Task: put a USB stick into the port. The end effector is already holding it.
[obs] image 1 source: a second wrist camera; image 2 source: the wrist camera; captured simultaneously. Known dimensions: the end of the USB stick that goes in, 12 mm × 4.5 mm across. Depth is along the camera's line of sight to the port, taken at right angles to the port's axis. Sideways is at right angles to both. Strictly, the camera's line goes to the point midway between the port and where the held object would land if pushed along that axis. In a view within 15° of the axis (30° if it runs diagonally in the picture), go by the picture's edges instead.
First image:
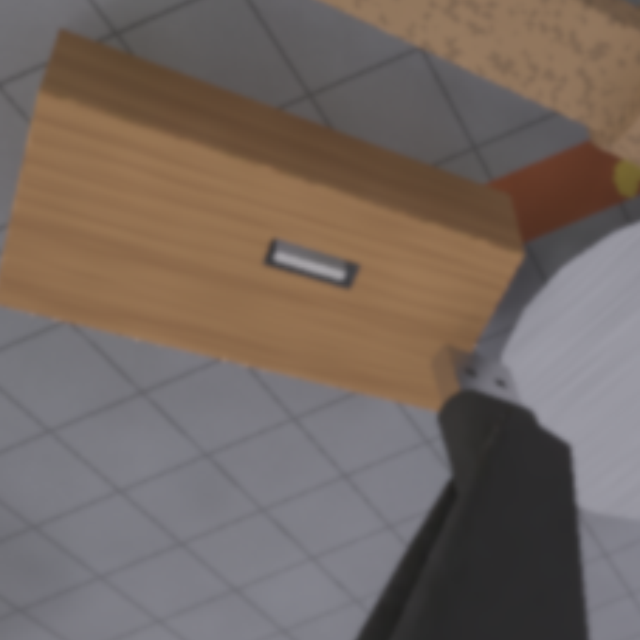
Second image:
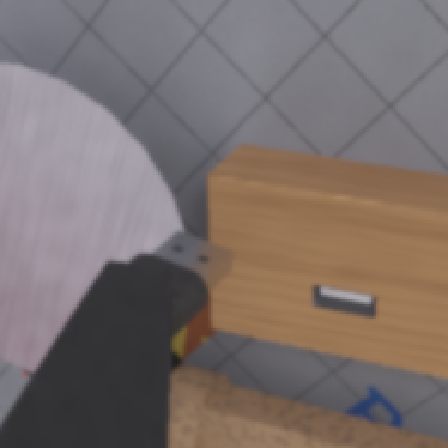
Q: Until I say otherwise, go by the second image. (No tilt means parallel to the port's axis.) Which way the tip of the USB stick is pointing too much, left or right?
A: It points too much to the right.
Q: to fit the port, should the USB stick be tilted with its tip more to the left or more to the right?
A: left
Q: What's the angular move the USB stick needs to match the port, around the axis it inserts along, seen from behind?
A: 9 degrees counterclockwise
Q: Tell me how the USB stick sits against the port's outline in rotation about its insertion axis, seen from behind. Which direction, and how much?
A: Clockwise, 9 degrees
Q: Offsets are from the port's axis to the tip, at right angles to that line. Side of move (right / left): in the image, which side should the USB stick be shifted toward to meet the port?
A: Right
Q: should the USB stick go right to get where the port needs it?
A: yes
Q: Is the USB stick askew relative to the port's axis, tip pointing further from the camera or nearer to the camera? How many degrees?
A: 4 degrees nearer
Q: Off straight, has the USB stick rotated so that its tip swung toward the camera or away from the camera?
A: Toward the camera
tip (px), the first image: (469, 364)
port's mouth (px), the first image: (312, 264)
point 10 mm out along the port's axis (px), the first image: (313, 307)
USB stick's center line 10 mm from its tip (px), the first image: (484, 407)
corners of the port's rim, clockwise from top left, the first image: (272, 236), (361, 264), (350, 290), (261, 264)
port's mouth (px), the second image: (343, 301)
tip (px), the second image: (205, 250)
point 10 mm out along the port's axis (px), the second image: (327, 328)
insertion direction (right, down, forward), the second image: [0.32, -0.48, 0.82]
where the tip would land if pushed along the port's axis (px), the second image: (212, 242)
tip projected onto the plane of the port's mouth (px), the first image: (467, 351)
